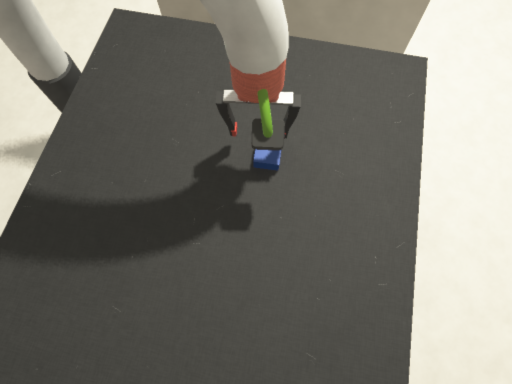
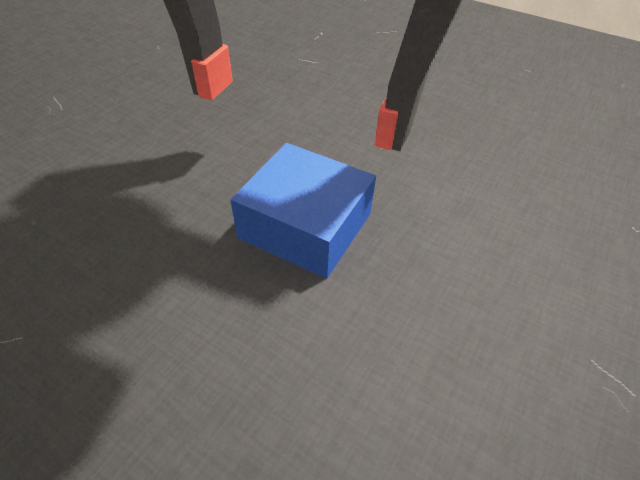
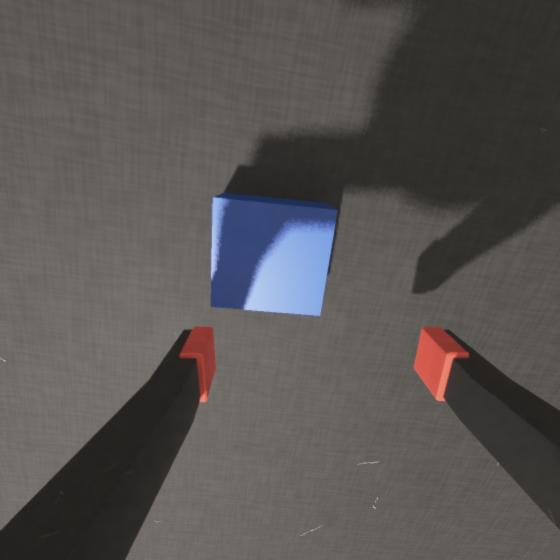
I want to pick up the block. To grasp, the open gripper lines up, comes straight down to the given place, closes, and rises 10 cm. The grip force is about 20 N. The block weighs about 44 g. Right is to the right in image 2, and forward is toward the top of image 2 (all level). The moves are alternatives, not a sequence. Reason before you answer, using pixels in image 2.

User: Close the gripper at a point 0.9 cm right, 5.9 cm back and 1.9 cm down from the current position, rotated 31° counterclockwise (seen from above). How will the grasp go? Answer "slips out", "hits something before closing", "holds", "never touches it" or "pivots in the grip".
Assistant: Open fingertips: [216, 246] and [413, 229]
Their height above the table: 1.8 cm
Way in: clear.
The fingers overlap it by 0.5 cm from their tips.
They meet a corner or a slope.
That's too steep for friction to hold.
Answer: slips out

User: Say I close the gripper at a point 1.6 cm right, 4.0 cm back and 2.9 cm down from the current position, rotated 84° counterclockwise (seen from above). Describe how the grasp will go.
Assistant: Open fingertips: [283, 282] and [370, 170]
Their height above the table: 0.8 cm
Way in: clear.
The fingers overlap it by 1.6 cm from their tips.
Width at the pads: 4.3 cm
Once gripped, the pads press on it head-on.
Weight: about 44 g
Center of mass: [305, 207], 1.2 cm horizontally from the middle of where it's gripped
The pads can hold that.
Answer: It's held firmly, and lifts cleanly.

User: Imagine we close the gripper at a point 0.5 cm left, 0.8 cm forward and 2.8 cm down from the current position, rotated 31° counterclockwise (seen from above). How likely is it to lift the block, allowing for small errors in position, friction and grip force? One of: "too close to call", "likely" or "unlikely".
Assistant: Open fingertips: [211, 156] and [365, 145]
Their height above the table: 0.9 cm
Way in: clear.
Between the pads: nothing. They close 0.5 cm to the side of it.
Answer: unlikely

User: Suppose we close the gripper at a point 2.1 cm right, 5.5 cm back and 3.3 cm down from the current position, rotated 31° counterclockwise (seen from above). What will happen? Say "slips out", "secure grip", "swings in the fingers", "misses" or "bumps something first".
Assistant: Open fingertips: [251, 259] and [432, 242]
Their height above the table: 0.5 cm
Way in: clear.
The fingers overlap it by 1.9 cm from their tips.
They meet a corner or a slope.
That's too steep for friction to hold.
Answer: slips out

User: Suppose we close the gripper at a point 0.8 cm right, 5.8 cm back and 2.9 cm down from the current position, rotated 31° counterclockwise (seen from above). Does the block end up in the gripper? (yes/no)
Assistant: Open fingertips: [217, 259] and [406, 242]
Their height above the table: 0.9 cm
Way in: clear.
The fingers overlap it by 1.5 cm from their tips.
They meet a corner or a slope.
That's too steep for friction to hold.
Answer: no

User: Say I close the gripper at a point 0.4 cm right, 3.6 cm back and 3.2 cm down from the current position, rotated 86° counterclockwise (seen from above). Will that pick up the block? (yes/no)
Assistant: Open fingertips: [257, 280] and [342, 168]
Their height above the table: 0.5 cm
Way in: clear.
The fingers overlap it by 1.9 cm from their tips.
Width at the pads: 4.3 cm
Once gripped, the pads press on it head-on.
Weight: about 44 g
Center of mass: [305, 207], 0.0 cm horizontally from the middle of where it's gripped
The pads can hold that.
Answer: yes
